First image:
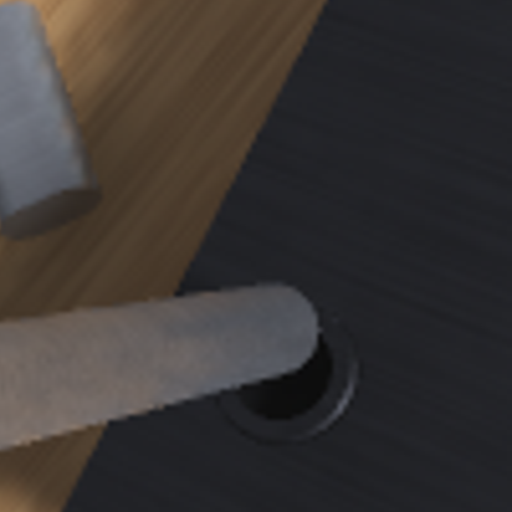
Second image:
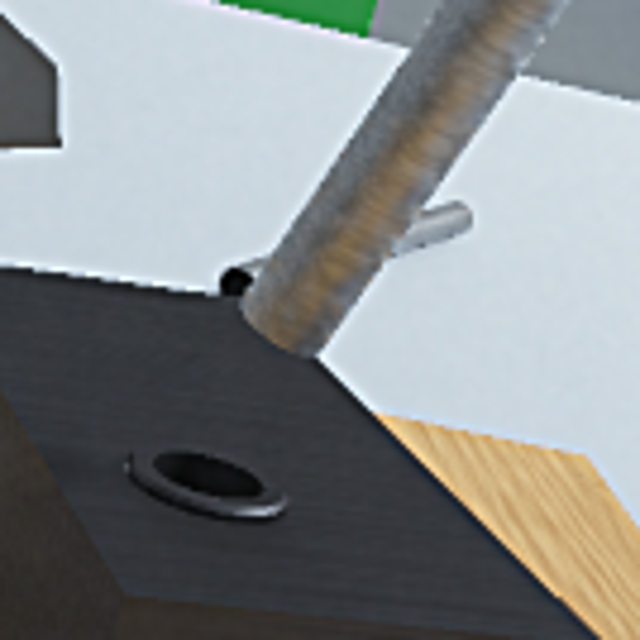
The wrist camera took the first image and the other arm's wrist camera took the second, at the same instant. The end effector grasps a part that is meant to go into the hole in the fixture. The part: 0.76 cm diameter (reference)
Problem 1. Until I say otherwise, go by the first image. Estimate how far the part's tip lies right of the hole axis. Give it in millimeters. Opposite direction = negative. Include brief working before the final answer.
Tip at (272, 329), hole at (281, 370)
Gap along the axis ≈ 12.9 mm
Pushed straight in, it lands at (324, 370)
Its miss has a component of 42.8 px right
Scale that way ≈ 11.25 px/mm
Offset = 42.8 / 11.25 = 3.8 mm
Final answer: 3.8
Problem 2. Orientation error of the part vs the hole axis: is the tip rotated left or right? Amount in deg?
left, 1 deg
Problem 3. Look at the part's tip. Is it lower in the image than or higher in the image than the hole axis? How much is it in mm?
lower, 0.8 mm
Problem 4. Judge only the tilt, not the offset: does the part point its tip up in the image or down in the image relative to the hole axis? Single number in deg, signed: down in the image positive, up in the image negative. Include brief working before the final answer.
Tip at (272, 329)
50 mm back along its center line: (68, 370)
If it were straight, that would be at (12, 120)
The difference has a component of 240.4 px down in the image
At about 13.91 px/mm, that's 240.4 / 13.91 = 17.3 mm
Its rear end leans asin(17.3 / 50) = 20° that way, so its tip points up in the image
Final answer: -20
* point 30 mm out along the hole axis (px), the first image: (149, 268)
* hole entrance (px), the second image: (208, 475)
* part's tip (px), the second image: (281, 324)
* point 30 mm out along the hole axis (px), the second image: (299, 120)
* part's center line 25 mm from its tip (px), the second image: (455, 74)
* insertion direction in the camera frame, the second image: [-0.19, 0.95, 0.26]
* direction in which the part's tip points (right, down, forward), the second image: [-0.44, 0.78, 0.45]
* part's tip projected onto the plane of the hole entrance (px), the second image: (243, 472)
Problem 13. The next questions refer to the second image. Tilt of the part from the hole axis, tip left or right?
left
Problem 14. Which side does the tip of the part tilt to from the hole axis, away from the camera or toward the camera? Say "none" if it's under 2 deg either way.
away
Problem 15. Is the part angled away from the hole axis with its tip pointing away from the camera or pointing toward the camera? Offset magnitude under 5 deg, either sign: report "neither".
away
